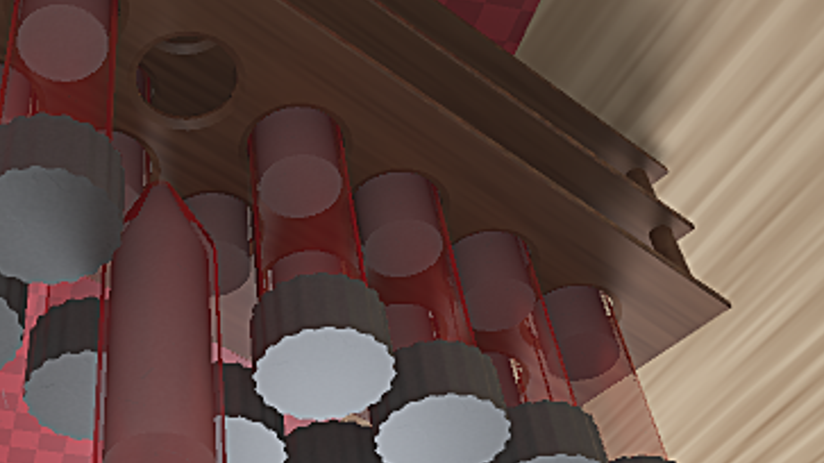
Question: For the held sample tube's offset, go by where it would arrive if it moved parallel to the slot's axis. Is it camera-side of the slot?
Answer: No.

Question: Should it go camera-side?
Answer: Yes.

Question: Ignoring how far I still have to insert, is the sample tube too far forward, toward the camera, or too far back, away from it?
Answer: It's too far back.

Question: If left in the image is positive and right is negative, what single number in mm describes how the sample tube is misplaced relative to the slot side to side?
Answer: +4.7 mm

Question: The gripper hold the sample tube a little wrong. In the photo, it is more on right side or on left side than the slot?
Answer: Left side

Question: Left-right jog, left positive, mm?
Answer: -4.7 mm
